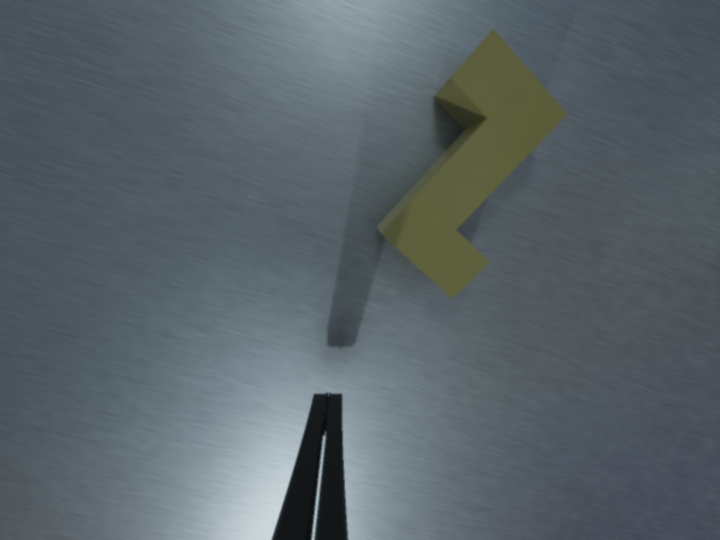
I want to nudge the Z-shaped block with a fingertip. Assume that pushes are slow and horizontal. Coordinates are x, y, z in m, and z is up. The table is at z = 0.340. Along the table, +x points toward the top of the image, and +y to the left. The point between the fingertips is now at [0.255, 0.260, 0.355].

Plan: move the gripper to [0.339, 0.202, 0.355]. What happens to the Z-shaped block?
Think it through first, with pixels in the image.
The push goes from [328, 400] to [462, 220].
In the image, it goes mostly up.
The center of mass is at [460, 177].
The push's line passes right of the center of mass.
Pushing up, right of the center of mass, turns it counterclockwise.
Answer: It slides, and turns counterclockwise by about 15° (seen from above).

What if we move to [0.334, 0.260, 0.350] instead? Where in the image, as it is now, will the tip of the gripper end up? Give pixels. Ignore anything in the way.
[325, 230]

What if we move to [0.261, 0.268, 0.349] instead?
[313, 381]
